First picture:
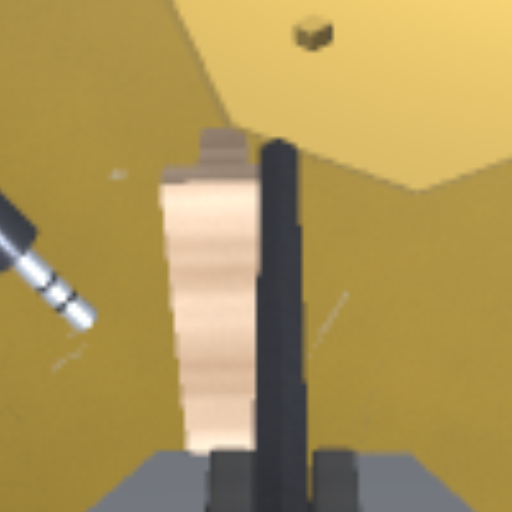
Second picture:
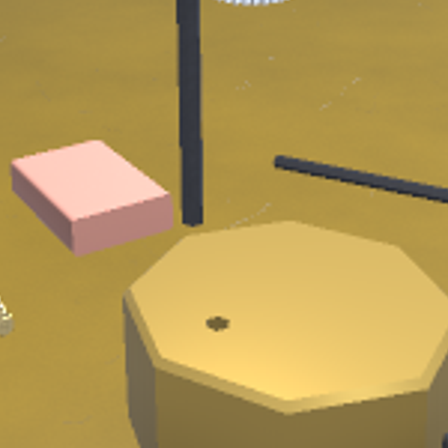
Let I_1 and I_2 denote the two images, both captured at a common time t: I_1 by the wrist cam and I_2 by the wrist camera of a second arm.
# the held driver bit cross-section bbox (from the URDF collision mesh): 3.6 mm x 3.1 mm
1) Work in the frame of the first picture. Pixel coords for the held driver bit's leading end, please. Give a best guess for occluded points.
[278, 155]
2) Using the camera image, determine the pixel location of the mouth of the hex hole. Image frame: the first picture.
[313, 32]
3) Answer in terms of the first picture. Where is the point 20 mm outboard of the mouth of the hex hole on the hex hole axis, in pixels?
[318, 132]
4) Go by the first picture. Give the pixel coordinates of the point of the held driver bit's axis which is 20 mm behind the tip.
[279, 297]
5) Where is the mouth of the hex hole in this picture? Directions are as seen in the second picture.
[217, 323]
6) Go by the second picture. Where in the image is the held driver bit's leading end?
[192, 221]
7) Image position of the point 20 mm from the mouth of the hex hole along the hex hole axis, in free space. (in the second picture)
[215, 208]
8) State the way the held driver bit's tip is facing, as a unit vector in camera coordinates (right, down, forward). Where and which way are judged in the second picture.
[0.05, 0.96, 0.29]
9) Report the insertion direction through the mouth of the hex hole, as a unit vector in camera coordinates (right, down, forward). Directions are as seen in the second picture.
[0.06, 0.96, 0.28]
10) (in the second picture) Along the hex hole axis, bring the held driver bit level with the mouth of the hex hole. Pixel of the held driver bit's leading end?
[195, 331]
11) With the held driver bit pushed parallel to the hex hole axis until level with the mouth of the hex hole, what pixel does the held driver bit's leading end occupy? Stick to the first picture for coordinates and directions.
[279, 57]
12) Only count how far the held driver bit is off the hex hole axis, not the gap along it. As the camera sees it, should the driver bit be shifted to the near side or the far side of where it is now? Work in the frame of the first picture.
the near side
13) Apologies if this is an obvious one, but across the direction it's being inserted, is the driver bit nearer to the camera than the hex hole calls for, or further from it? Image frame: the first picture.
further
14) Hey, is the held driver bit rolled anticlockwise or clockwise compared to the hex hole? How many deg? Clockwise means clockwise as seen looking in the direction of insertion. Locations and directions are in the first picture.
Can't tell exactly from this view: somewhere between 18.0 degrees clockwise and 16.0 degrees anticlockwise. A closer look or another angle would help.
